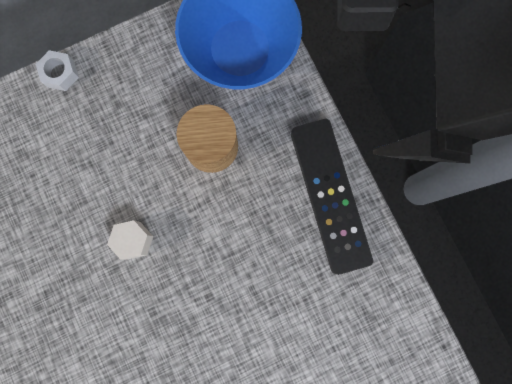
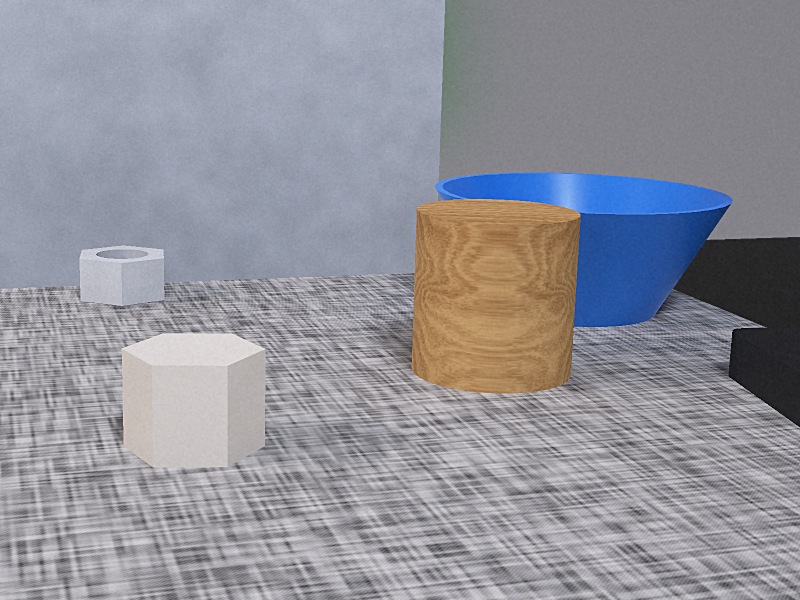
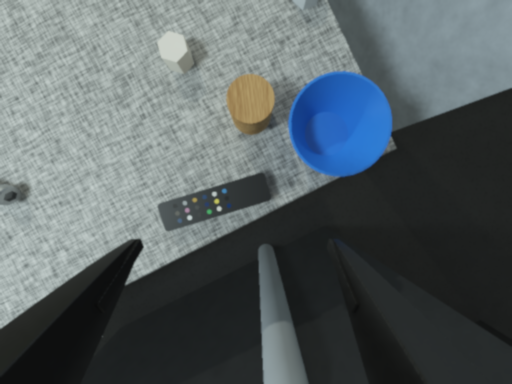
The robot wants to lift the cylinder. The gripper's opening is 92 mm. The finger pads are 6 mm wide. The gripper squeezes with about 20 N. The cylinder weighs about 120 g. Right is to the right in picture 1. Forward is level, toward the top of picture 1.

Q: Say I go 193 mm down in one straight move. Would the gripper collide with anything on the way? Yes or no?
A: No
